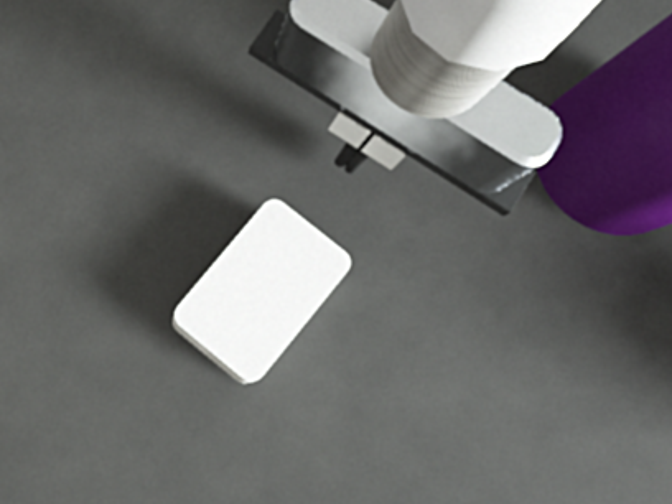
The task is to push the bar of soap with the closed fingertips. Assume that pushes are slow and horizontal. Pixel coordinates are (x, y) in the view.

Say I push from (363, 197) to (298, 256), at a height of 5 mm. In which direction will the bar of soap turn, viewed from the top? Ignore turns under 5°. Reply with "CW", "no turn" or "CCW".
no turn
